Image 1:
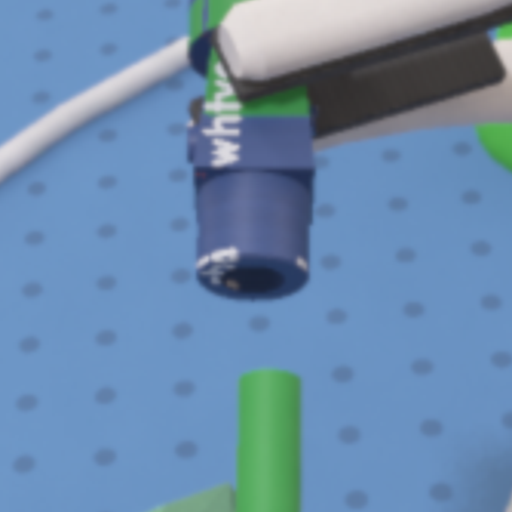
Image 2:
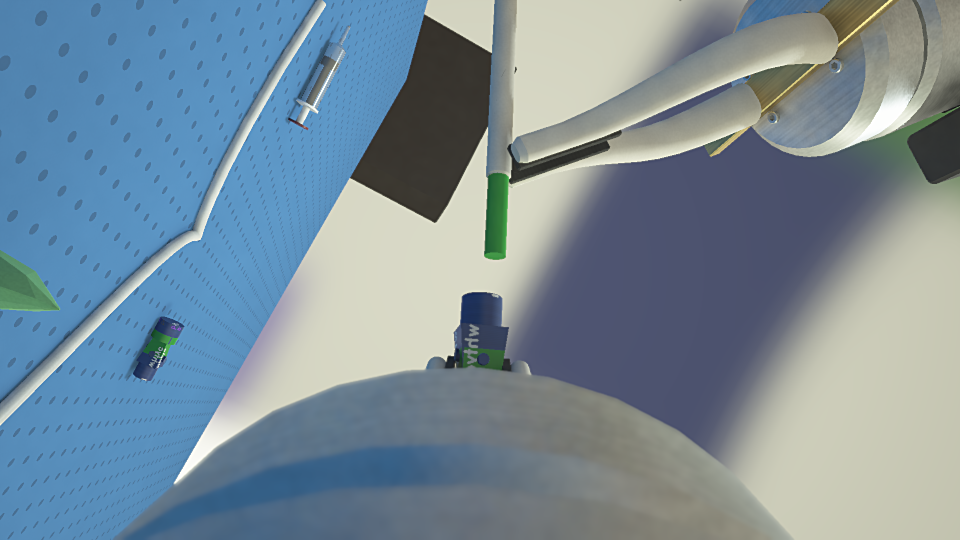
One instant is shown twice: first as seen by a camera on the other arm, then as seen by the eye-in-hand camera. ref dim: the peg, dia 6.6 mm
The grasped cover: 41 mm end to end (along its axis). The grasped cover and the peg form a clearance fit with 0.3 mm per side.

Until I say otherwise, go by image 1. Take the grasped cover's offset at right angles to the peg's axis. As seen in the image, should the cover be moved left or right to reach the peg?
Right
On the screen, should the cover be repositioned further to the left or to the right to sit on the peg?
It should be repositioned further to the right.
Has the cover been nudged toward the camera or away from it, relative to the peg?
Away from it
